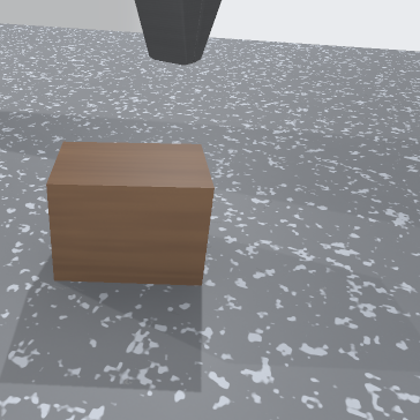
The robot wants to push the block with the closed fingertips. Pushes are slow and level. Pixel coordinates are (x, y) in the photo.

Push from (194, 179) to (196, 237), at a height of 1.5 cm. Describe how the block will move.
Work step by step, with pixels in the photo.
In the photo, it goes mostly down.
The center of mass is at (129, 210). Projected to the push's height, it's at (129, 225).
The push's line passes right of the center of mass.
Pushing down, right of the center of mass, turns it clockwise.
Answer: It slides, and turns clockwise by about 55° (seen from above).
